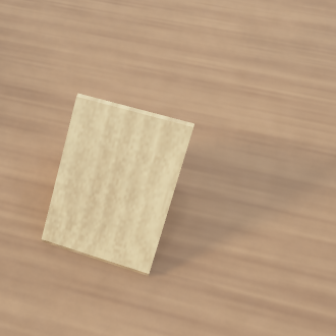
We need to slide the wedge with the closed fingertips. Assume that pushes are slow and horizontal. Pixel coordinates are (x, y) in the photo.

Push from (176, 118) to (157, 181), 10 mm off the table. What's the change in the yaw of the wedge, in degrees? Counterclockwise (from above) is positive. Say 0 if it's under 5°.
-30
